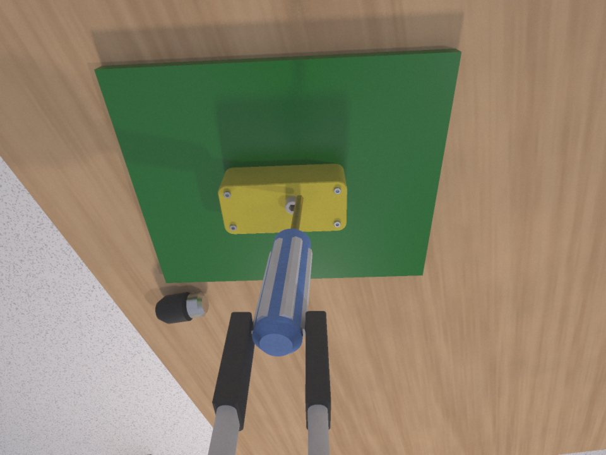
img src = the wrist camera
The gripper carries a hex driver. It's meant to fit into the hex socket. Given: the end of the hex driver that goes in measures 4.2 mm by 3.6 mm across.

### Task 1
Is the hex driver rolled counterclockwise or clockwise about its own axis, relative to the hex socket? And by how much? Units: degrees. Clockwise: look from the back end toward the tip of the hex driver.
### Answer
Hard to tell from this view: somewhere between 20° clockwise and 17° counterclockwise. I'd look again from closer, or from another side.
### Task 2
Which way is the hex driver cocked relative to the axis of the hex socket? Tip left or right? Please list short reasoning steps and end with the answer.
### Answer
Tip at (299, 197)
50 mm back along its center line: (291, 251)
If it were straight, that would be at (298, 254)
The difference has a component of 7.2 px left
At about 2.27 px/mm, that's 7.2 / 2.27 = 3.2 mm
Its back end leans asin(3.2 / 50) = 4° that way, so its tip points right
Answer: Right
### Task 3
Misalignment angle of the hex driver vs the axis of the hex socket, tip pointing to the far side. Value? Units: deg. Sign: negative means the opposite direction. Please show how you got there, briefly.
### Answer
Tip at (299, 197)
50 mm back along its center line: (291, 251)
If it were straight, that would be at (298, 254)
The difference has a component of 2.7 px to the near side
At about 1.78 px/mm, that's 2.7 / 1.78 = 1.5 mm
Its back end leans asin(1.5 / 50) = 2° that way, so its tip points to the far side
Answer: 2
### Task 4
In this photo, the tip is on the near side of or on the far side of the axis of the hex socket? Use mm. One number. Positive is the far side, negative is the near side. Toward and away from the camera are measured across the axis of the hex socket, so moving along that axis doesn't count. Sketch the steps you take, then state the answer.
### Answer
Tip at (299, 197), hex socket at (292, 207)
Gap along the axis ≈ 0.3 mm
Pushed straight in, it lands at (299, 197)
Its miss has a component of 10.6 px to the near side
Scale that way ≈ 1.55 px/mm
Offset = 10.6 / 1.55 = 6.8 mm
Answer: -6.8
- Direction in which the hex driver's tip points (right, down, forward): [0.07, -0.54, 0.84]
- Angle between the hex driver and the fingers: 4°
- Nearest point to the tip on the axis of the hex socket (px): (292, 208)
